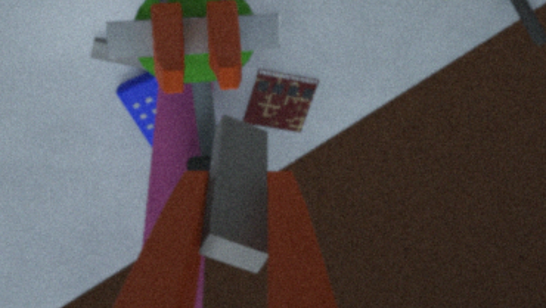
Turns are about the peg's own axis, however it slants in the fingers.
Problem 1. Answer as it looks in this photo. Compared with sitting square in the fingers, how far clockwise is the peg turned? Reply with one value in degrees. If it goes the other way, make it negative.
25
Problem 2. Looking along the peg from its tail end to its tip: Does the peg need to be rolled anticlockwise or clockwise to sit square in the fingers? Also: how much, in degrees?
25° anticlockwise
